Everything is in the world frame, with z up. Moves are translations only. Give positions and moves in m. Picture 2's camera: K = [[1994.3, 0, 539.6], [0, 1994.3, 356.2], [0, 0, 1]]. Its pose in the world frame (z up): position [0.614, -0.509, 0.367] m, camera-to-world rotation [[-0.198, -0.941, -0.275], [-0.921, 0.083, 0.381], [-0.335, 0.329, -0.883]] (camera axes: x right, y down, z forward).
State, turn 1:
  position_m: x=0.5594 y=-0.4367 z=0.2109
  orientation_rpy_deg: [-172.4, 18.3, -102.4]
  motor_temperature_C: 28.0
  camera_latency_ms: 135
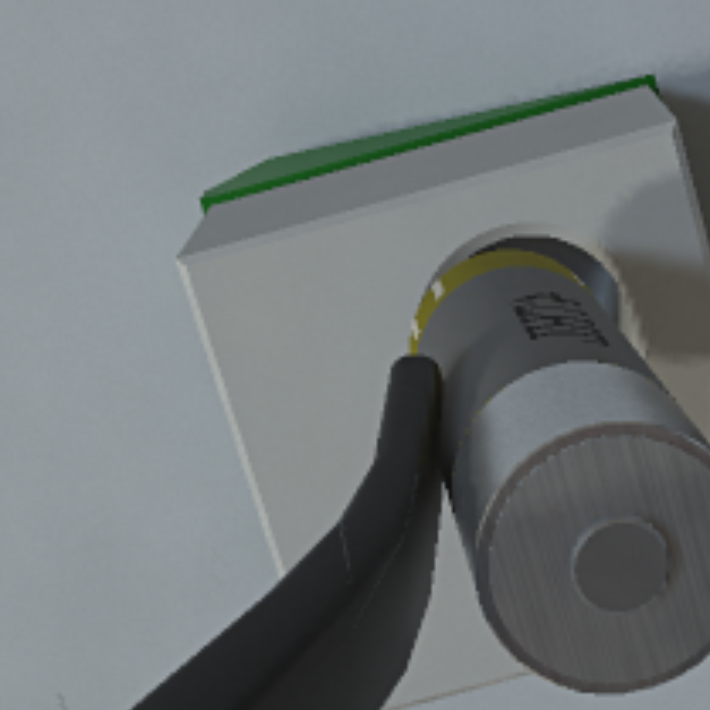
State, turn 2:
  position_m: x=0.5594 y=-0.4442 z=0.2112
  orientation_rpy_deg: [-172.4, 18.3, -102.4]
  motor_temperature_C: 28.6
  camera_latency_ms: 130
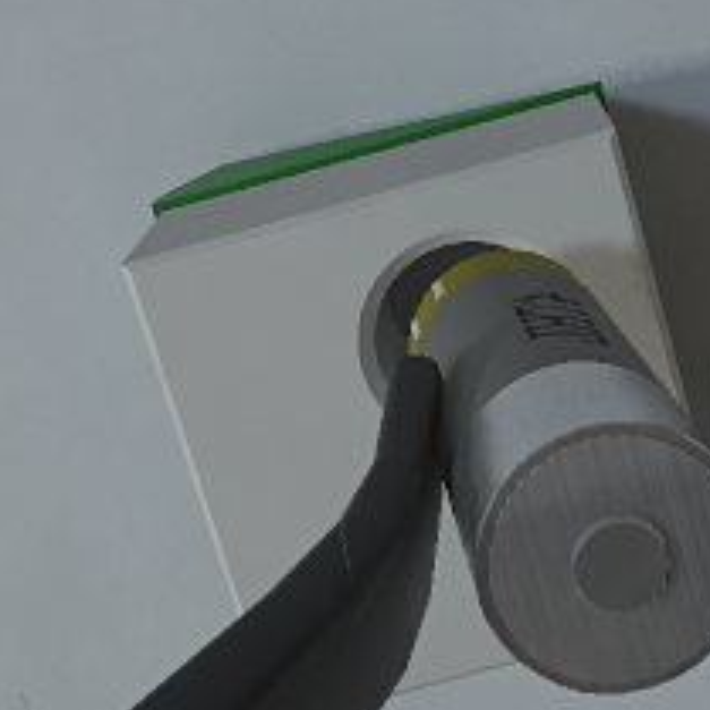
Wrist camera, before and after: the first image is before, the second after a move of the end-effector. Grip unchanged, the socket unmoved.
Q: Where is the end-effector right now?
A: x=0.5594 y=-0.4442 z=0.2112

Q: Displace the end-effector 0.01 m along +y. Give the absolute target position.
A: x=0.5594 y=-0.4342 z=0.2112

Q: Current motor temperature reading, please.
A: 28.6 C
